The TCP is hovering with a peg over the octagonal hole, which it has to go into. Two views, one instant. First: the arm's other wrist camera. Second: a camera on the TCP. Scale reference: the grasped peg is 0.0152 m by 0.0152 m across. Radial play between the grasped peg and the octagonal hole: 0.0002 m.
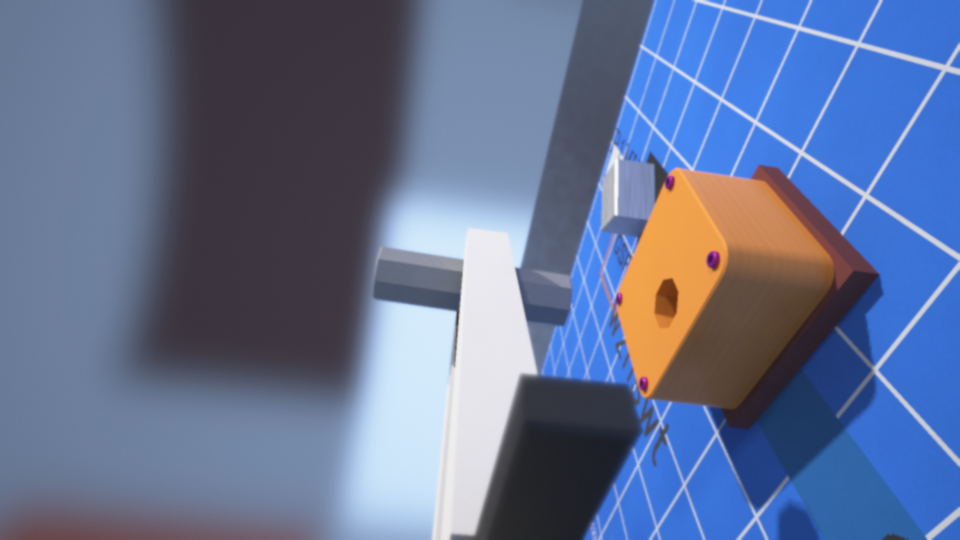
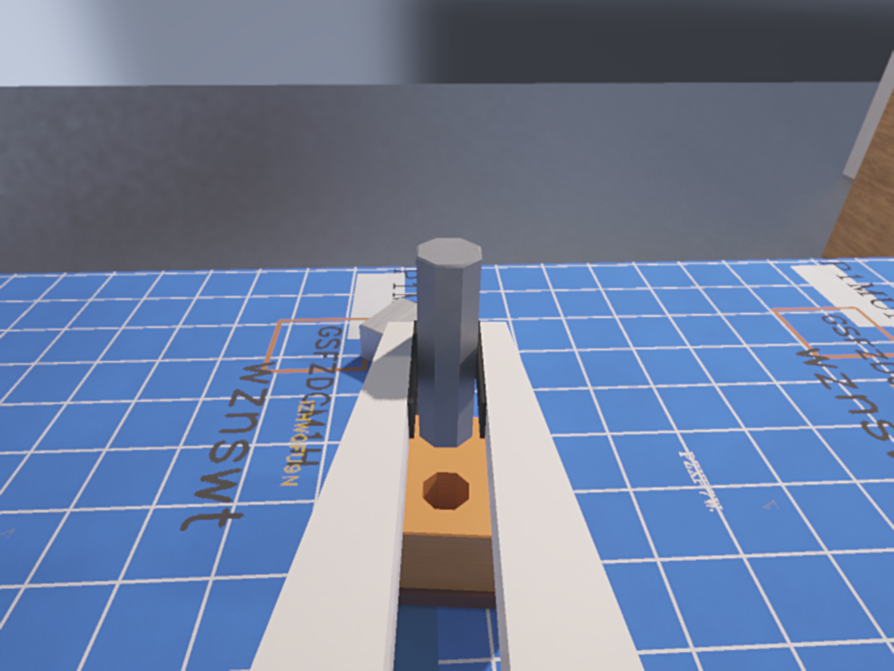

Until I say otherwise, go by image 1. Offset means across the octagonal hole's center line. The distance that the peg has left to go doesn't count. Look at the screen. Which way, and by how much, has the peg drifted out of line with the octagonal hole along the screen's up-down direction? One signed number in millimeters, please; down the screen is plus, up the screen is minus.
+3.6 mm
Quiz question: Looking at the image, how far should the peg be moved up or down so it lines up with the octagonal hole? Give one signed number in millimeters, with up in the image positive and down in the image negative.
+3.6 mm
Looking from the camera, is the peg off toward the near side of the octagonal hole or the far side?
Near side
